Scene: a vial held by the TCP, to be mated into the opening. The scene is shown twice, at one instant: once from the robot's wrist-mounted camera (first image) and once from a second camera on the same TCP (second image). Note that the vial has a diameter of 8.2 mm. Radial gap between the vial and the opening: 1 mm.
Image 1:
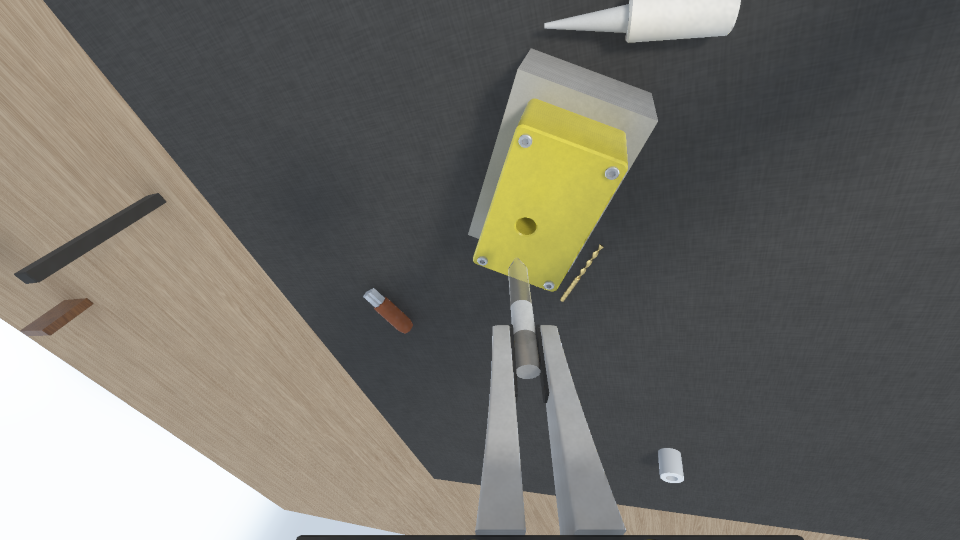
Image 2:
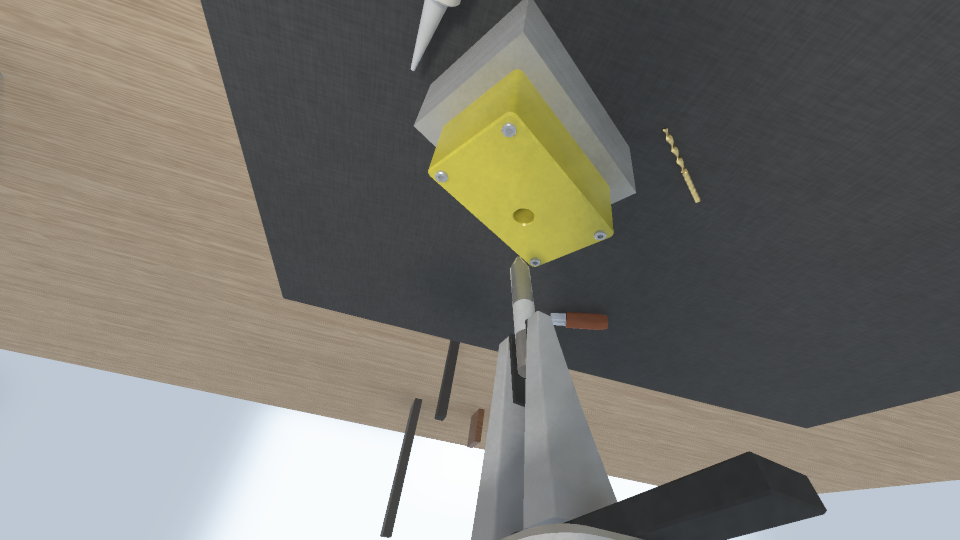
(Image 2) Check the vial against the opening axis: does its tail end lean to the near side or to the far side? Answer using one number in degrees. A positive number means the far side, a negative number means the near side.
-12
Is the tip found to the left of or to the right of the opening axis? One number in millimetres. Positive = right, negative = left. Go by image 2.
-0.5
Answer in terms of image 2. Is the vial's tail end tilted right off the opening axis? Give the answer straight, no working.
Yes
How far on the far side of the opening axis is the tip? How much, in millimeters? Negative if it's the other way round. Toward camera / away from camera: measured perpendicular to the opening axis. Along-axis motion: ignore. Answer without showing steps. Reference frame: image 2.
-0.2
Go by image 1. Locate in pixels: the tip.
(516, 259)
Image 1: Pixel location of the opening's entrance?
(525, 227)
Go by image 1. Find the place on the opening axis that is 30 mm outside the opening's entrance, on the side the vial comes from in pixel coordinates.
(514, 266)
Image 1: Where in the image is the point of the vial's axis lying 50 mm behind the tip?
(525, 351)
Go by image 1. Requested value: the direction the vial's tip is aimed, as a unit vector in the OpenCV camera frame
[0.00, -0.67, 0.74]
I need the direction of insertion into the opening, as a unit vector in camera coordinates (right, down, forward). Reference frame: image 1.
[0.24, -0.65, 0.72]
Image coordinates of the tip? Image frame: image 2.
(518, 258)
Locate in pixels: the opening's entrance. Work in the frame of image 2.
(523, 217)
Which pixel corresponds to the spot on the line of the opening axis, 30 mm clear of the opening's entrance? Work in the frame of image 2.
(518, 266)
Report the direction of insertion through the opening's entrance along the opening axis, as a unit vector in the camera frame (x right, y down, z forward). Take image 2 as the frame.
[0.13, -0.80, 0.59]
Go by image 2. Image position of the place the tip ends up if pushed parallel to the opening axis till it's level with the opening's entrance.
(522, 216)
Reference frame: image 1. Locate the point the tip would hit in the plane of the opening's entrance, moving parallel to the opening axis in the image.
(525, 226)
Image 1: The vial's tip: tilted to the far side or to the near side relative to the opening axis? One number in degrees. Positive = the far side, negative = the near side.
2
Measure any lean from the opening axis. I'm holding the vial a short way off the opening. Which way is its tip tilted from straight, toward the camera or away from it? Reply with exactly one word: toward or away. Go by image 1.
away
